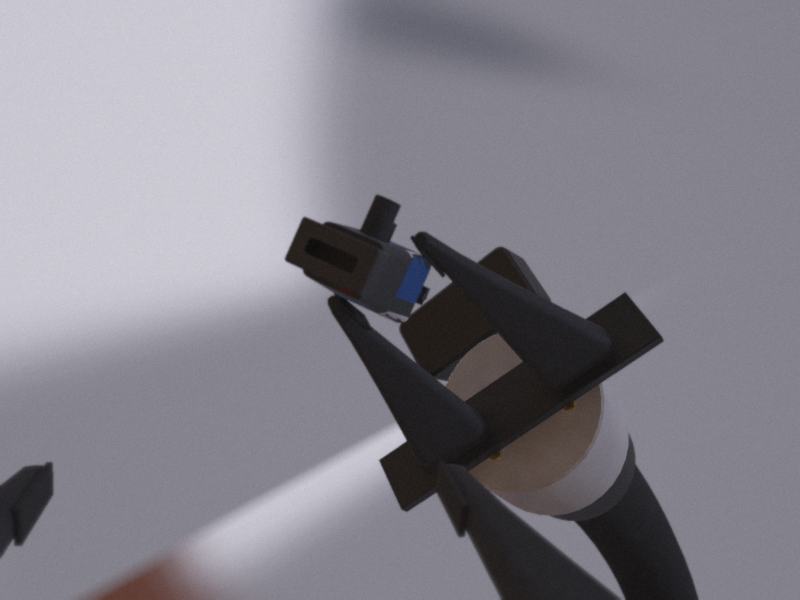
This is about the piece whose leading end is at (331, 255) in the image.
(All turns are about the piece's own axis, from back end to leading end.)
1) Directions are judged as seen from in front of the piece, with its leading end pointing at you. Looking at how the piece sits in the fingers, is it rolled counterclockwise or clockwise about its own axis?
Counterclockwise
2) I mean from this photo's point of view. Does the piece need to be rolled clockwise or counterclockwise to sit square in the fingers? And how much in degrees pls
31 degrees clockwise
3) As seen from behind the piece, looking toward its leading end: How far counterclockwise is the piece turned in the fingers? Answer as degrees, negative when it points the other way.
-31
